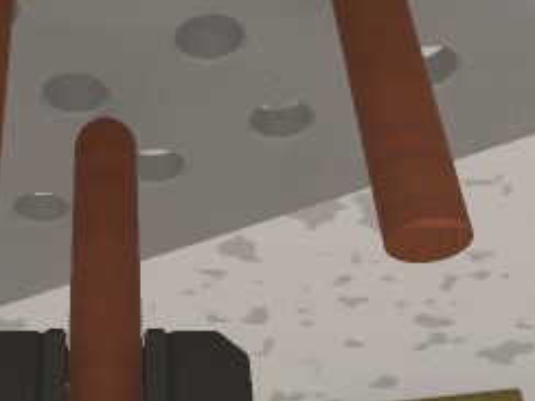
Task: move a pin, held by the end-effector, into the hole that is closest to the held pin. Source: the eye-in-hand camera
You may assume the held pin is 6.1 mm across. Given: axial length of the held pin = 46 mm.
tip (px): (105, 125)
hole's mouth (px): (75, 96)
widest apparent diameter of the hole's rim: 64 px
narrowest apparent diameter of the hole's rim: 39 px
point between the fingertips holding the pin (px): (105, 340)
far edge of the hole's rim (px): (75, 115)
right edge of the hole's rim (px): (106, 96)
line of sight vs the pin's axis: 50°
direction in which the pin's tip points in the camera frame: [0.00, -0.69, 0.72]
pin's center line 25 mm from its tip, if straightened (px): (105, 365)
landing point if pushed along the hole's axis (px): (105, 112)

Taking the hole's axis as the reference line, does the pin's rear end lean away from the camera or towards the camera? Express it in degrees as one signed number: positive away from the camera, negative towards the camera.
-4

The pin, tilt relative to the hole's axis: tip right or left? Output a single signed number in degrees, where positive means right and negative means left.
0

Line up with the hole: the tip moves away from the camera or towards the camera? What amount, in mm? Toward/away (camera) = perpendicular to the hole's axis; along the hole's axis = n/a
towards, 2.6 mm
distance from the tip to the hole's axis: 4.0 mm
